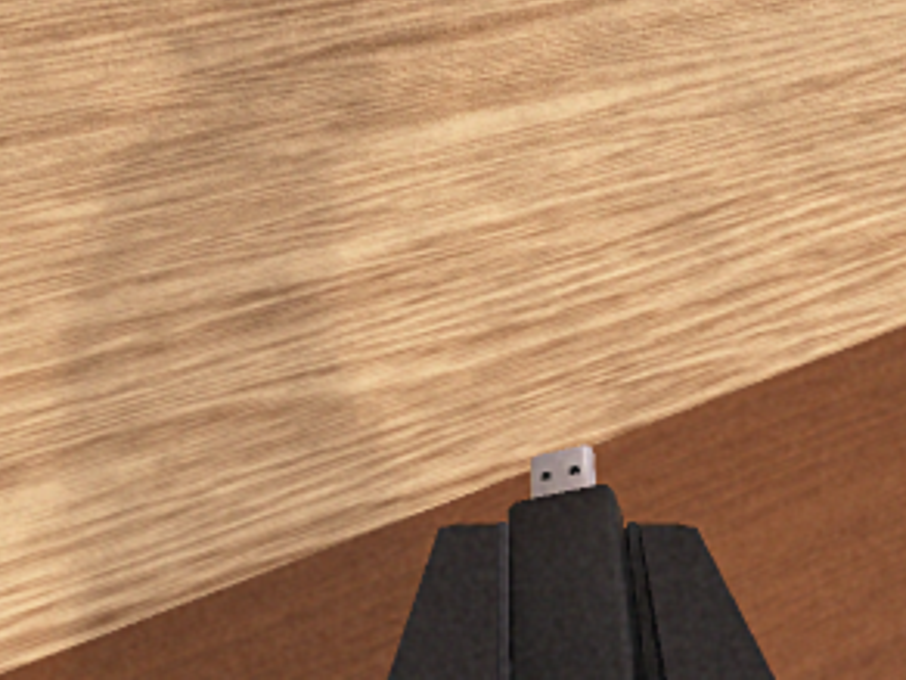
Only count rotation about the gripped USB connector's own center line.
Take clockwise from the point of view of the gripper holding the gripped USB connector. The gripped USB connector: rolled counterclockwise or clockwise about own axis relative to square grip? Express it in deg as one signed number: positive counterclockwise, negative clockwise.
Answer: 18
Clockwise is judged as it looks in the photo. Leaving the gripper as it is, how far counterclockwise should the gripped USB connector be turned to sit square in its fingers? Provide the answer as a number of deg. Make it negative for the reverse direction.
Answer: -18
